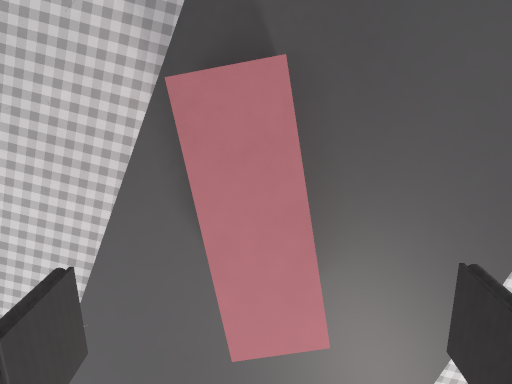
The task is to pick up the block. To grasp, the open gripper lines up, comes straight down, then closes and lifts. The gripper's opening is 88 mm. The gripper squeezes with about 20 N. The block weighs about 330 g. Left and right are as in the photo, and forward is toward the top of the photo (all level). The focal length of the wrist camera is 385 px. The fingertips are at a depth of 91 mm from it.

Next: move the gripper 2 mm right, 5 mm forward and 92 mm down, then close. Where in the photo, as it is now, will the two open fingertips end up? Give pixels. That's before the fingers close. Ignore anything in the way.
(173, 188) and (363, 186)

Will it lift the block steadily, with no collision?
Yes.
